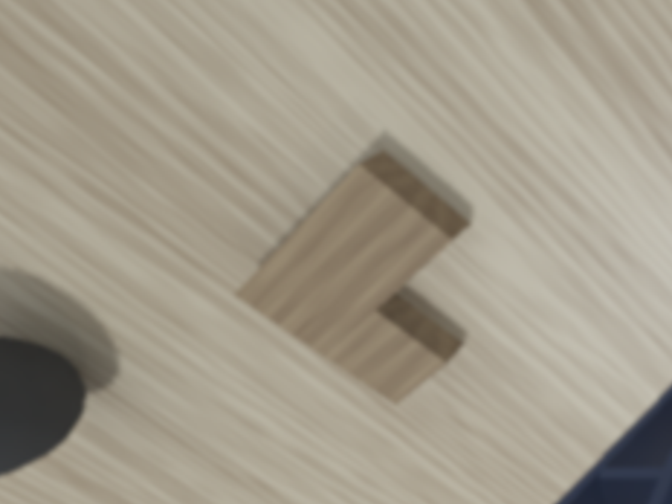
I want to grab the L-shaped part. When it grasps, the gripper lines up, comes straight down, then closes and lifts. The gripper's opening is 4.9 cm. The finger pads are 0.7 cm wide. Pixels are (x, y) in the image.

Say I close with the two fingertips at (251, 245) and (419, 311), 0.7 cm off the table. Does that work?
Yes.
